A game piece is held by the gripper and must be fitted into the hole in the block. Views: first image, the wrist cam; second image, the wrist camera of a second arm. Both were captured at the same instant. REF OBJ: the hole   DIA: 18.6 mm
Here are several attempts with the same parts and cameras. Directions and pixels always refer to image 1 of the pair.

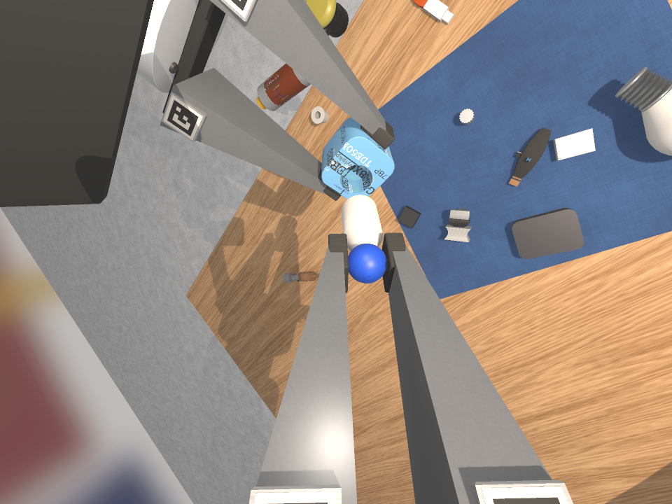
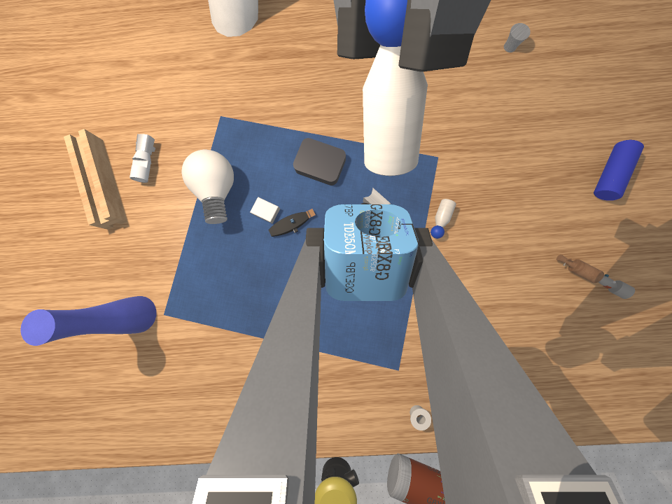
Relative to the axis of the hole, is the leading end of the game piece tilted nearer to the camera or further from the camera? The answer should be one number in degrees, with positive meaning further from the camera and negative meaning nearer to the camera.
7
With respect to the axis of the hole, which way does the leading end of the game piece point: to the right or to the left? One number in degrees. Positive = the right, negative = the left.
-1
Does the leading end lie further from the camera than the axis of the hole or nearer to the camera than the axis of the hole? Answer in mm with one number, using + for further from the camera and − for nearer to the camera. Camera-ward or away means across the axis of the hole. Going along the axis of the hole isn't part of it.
2.7
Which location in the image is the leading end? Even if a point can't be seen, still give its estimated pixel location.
[359, 210]
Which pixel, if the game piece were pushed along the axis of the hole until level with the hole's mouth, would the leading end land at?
[355, 183]
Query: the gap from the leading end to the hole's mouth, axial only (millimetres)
24.5 mm

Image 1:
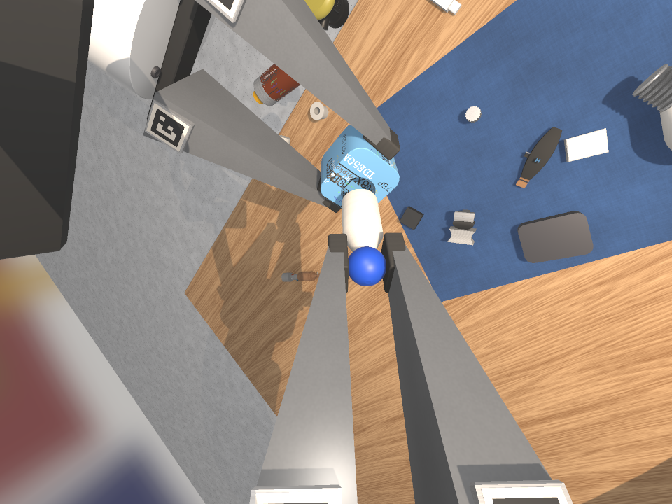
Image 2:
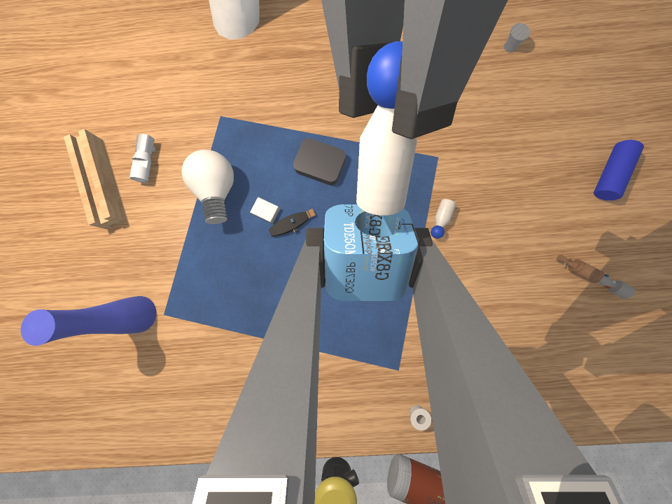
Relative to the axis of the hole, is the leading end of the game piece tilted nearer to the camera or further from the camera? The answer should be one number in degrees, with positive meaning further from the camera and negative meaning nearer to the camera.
0
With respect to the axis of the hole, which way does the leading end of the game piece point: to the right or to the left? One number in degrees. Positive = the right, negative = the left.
0
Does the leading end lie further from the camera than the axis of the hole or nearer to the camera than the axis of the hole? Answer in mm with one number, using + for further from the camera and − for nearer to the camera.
0.0
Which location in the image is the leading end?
[359, 203]
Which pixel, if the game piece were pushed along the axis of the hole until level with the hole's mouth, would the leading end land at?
[358, 192]
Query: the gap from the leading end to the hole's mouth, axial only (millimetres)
9.2 mm

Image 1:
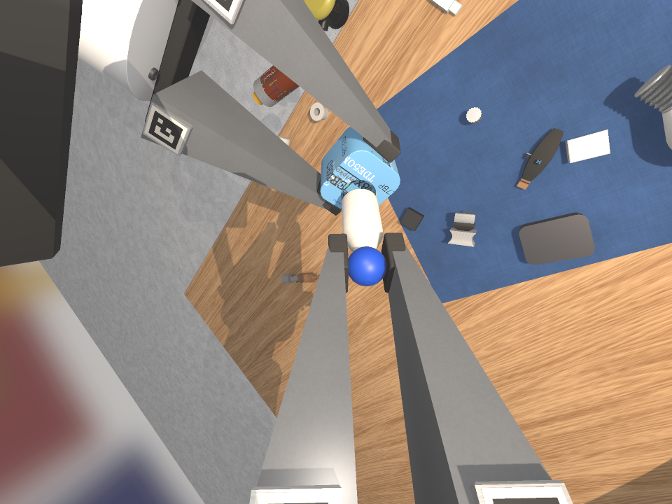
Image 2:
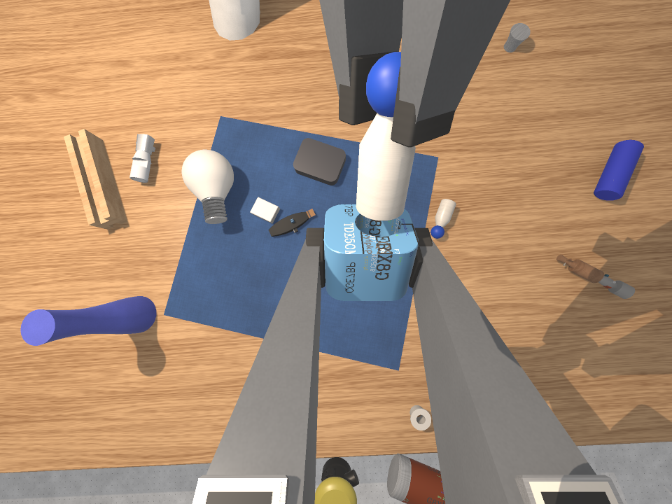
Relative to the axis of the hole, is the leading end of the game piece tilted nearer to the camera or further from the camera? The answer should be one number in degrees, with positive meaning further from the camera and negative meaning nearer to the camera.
0
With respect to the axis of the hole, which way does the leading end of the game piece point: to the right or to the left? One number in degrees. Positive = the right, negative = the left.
0
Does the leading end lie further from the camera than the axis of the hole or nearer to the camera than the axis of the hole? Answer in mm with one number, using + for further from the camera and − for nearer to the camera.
0.0
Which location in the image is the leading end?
[359, 203]
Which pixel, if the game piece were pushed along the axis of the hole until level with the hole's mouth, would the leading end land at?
[358, 194]
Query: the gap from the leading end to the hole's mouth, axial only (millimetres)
6.9 mm
